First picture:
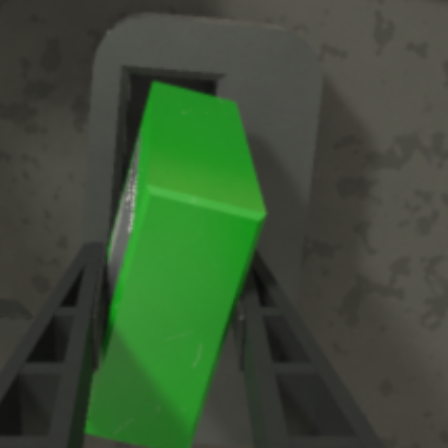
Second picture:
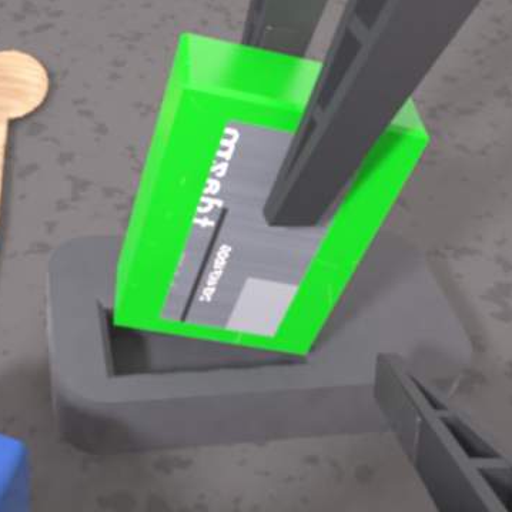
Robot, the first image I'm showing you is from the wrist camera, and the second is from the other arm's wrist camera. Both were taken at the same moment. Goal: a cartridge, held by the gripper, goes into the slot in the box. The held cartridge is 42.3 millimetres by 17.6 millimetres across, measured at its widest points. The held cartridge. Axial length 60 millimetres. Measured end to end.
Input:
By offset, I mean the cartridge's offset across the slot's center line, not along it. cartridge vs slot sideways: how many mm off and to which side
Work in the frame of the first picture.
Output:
0.6 mm, right

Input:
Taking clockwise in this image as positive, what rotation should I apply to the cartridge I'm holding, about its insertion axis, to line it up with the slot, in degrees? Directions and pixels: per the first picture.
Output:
-10°

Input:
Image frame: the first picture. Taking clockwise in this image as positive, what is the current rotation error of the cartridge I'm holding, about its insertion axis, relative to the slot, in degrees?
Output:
+10°

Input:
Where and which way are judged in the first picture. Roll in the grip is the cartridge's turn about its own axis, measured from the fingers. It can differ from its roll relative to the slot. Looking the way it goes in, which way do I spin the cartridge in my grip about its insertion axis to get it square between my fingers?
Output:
Counterclockwise

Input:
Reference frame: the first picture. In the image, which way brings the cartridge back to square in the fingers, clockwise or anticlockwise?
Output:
anticlockwise

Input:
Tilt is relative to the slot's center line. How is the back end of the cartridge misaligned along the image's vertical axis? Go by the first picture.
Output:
Tilted down

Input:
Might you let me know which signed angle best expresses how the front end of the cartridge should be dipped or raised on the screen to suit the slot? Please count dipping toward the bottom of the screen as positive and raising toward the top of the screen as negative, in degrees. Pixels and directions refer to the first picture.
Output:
+7°
